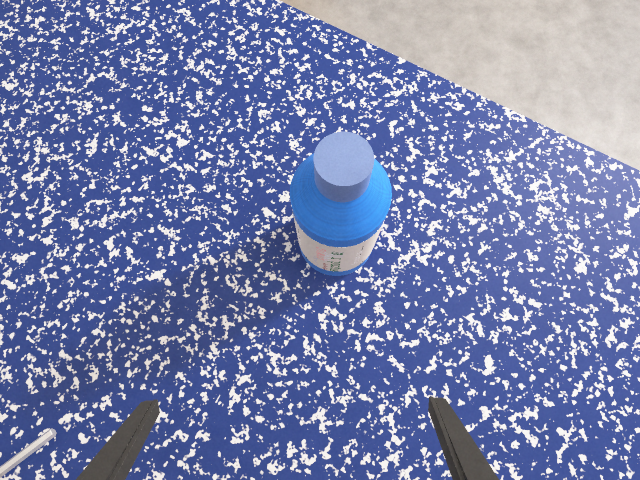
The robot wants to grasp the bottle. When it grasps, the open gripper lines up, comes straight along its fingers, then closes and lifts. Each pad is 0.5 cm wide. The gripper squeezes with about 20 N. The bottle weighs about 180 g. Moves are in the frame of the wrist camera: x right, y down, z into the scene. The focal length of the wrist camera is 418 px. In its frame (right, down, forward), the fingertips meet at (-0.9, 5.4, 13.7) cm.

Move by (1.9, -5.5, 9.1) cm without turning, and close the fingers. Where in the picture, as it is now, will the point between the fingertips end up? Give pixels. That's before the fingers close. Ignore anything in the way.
(338, 237)

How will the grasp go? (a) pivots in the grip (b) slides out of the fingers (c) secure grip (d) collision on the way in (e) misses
b

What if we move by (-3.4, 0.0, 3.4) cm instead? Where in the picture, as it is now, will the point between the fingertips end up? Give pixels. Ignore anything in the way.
(214, 371)

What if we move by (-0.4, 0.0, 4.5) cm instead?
(291, 363)

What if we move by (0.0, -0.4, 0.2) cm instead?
(293, 388)

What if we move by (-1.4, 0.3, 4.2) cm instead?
(266, 373)

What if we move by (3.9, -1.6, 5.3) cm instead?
(386, 324)

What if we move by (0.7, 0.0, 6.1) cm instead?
(316, 353)

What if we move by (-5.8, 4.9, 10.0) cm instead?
(202, 421)
